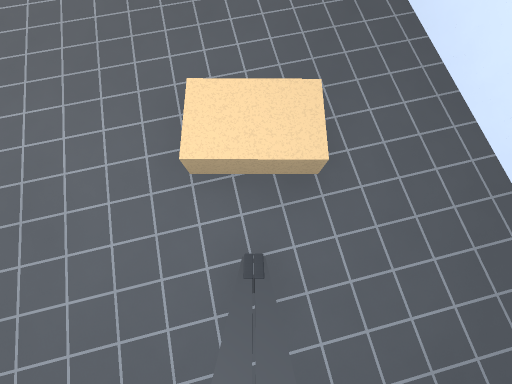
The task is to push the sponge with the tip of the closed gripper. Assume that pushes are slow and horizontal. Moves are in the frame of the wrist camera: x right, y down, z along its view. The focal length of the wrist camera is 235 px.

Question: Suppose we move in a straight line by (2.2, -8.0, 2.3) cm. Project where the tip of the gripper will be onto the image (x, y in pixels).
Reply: (283, 145)

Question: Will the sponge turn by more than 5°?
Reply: Yes.

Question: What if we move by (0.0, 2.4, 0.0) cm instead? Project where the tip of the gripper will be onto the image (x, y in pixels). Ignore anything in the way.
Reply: (253, 298)

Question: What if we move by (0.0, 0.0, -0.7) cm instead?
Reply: (253, 264)

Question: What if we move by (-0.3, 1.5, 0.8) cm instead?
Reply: (249, 280)
